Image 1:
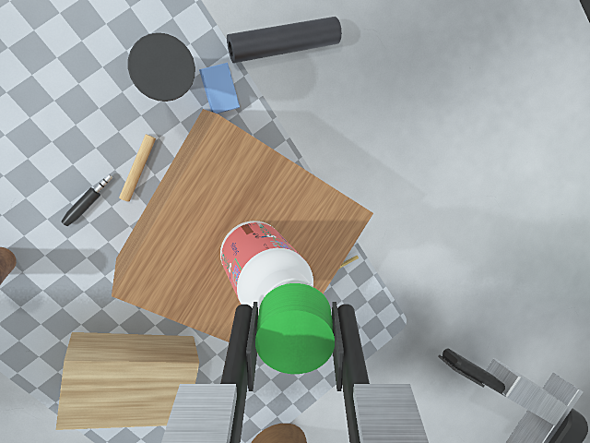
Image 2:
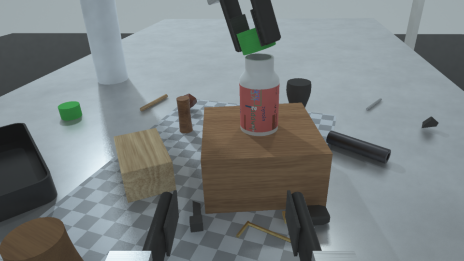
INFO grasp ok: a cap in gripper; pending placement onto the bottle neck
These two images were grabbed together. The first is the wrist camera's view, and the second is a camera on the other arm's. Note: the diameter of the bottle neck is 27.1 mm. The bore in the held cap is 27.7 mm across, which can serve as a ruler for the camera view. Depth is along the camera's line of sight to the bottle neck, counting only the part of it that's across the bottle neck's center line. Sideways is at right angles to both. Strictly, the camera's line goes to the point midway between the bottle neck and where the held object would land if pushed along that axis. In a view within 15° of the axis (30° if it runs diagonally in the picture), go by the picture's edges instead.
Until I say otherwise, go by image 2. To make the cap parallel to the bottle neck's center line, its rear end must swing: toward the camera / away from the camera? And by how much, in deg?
Toward, 10°

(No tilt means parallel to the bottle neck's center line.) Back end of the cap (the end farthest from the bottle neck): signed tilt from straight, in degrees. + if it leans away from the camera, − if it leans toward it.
10°

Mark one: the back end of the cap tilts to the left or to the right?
left

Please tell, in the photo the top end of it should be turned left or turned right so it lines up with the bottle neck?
right
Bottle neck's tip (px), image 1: [290, 306]
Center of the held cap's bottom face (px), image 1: [294, 313]
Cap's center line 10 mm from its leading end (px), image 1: [294, 328]
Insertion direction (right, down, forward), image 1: [-0.32, -0.28, 0.91]
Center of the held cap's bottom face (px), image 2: [259, 49]
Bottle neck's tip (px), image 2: [259, 56]
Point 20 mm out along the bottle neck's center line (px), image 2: [259, 34]
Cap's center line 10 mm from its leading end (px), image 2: [256, 38]
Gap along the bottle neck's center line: 6.6 mm
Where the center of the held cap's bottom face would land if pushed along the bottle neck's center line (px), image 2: [259, 56]
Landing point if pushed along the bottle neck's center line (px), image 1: [290, 306]

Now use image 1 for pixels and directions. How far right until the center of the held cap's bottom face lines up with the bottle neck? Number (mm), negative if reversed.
0.0

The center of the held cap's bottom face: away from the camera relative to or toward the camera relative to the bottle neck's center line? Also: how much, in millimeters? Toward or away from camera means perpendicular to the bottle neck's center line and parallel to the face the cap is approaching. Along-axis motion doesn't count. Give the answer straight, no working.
Toward, 0.1 mm
